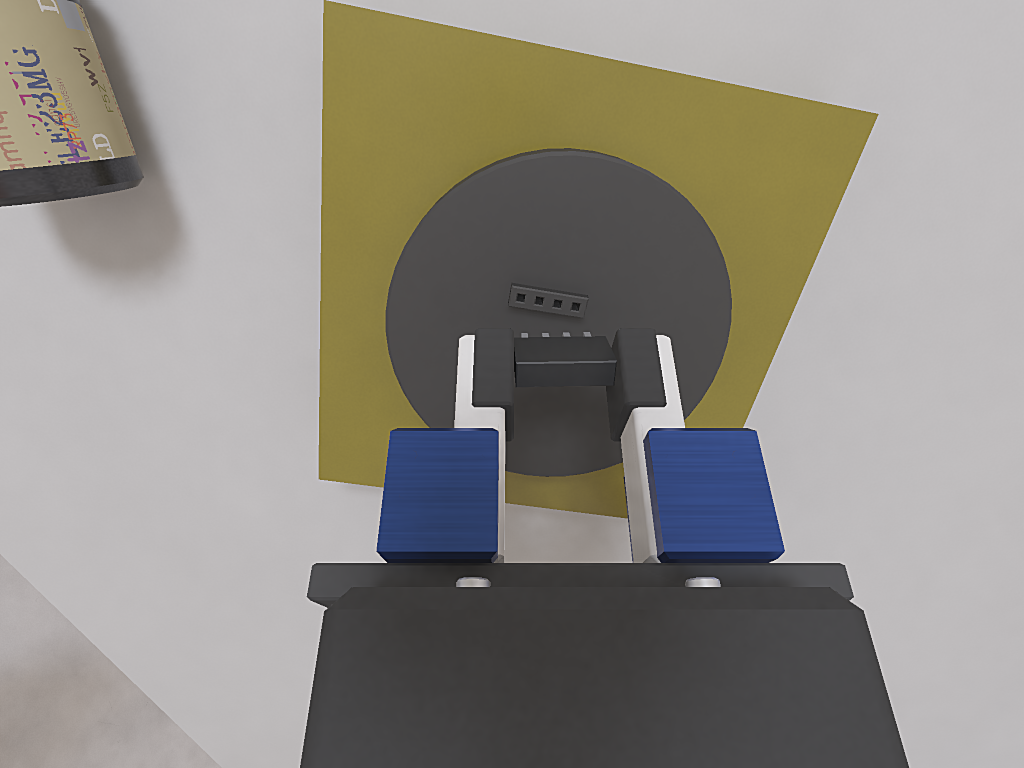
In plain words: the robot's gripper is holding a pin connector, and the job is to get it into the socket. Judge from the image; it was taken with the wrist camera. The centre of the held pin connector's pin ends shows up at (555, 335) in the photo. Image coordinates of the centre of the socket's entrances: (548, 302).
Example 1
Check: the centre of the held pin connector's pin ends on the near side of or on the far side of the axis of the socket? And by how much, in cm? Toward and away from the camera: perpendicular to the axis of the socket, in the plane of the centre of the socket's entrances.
0.24 cm to the far side
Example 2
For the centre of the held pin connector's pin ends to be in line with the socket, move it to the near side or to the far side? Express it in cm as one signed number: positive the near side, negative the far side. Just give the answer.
0.24
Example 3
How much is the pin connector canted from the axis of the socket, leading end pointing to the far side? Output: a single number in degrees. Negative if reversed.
-2
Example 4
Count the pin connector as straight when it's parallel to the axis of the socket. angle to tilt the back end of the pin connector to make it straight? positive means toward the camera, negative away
+2°
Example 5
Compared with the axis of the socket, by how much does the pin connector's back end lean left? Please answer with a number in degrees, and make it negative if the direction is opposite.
-1
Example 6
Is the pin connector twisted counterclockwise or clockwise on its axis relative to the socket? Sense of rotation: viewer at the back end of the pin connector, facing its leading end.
Counterclockwise
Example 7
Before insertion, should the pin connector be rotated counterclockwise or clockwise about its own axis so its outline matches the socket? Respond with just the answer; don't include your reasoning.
Clockwise
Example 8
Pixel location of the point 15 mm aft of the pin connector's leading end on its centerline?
(562, 363)
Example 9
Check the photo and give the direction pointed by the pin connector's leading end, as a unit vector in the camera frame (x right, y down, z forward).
[-0.04, -0.49, 0.87]
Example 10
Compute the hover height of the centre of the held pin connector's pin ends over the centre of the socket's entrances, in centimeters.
1.78
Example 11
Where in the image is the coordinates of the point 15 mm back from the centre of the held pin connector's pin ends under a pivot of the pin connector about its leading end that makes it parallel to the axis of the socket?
(561, 361)
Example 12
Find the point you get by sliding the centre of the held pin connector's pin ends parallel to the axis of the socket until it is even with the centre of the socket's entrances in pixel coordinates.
(549, 311)
